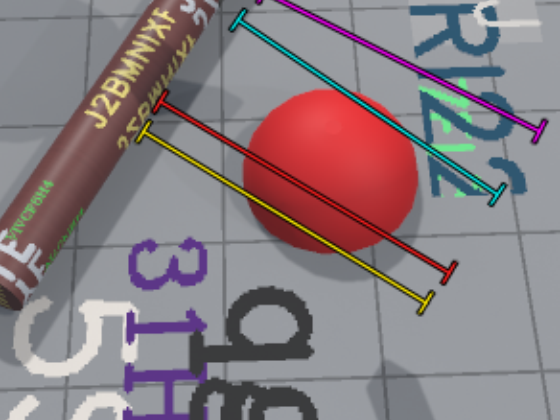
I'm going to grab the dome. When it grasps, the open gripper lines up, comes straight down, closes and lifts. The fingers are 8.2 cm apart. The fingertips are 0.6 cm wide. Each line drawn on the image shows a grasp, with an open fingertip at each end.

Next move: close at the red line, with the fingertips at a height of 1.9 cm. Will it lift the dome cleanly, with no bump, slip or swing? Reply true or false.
false
